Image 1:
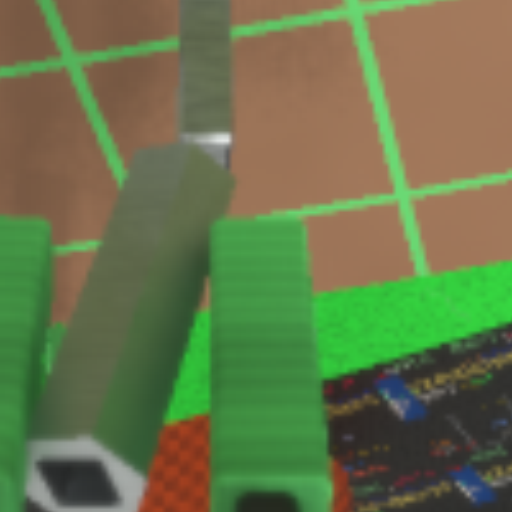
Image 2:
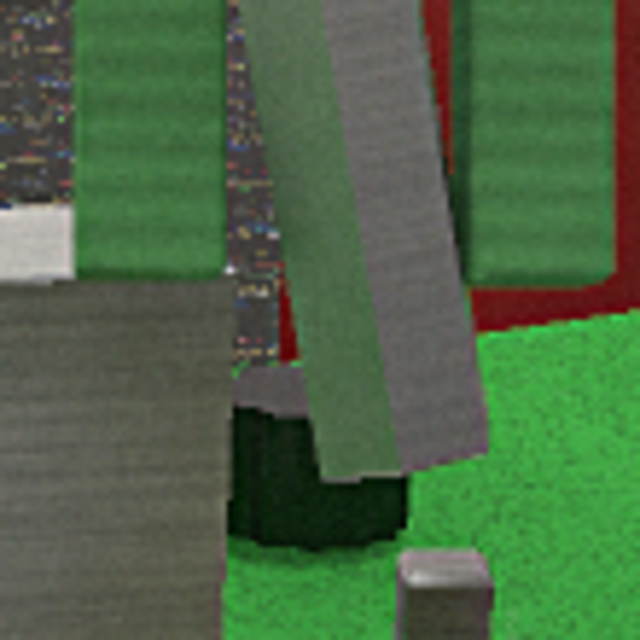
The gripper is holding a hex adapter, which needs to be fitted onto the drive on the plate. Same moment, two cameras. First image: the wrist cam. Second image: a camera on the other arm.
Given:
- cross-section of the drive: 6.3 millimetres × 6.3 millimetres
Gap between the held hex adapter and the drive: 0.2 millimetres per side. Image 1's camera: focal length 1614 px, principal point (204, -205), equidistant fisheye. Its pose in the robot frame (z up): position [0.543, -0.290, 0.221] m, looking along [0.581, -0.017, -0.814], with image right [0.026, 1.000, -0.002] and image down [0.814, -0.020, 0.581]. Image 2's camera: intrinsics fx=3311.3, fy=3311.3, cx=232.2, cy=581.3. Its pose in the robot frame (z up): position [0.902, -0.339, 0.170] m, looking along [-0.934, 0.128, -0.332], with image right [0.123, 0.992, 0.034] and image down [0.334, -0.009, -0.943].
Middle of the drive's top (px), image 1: (204, 157)
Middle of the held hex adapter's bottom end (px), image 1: (181, 184)

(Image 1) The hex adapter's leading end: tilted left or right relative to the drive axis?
Right

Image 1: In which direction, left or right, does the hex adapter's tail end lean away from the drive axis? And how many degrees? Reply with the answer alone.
Left, 11°
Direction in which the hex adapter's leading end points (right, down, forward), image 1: [0.20, -0.42, 0.89]
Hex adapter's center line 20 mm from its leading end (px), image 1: (140, 302)
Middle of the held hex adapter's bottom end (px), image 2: (408, 460)
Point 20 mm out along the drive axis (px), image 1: (203, 293)
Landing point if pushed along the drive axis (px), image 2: (403, 548)

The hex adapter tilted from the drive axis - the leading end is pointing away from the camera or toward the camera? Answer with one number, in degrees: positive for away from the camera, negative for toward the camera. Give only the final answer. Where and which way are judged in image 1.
10

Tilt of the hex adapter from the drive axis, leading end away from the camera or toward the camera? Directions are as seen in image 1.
Away
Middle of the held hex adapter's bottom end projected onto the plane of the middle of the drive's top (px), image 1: (181, 141)
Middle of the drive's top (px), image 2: (446, 560)

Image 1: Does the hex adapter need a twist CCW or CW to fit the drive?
It needs a 22° twist CW.
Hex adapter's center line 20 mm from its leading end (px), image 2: (360, 179)
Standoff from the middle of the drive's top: 6.5 mm
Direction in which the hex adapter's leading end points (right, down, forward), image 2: [0.18, 0.97, 0.18]

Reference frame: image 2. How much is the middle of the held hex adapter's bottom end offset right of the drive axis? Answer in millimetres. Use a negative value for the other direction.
-3.0

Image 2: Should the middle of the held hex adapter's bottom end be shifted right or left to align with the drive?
Right

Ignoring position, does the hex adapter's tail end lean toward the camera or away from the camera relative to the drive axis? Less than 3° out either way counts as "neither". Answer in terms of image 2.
Away

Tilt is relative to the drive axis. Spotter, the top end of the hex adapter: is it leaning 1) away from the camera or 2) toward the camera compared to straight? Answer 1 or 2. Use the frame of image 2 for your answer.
1

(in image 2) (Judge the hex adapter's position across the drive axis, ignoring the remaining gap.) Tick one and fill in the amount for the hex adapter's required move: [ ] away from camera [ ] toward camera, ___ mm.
Toward camera, 2.3 mm
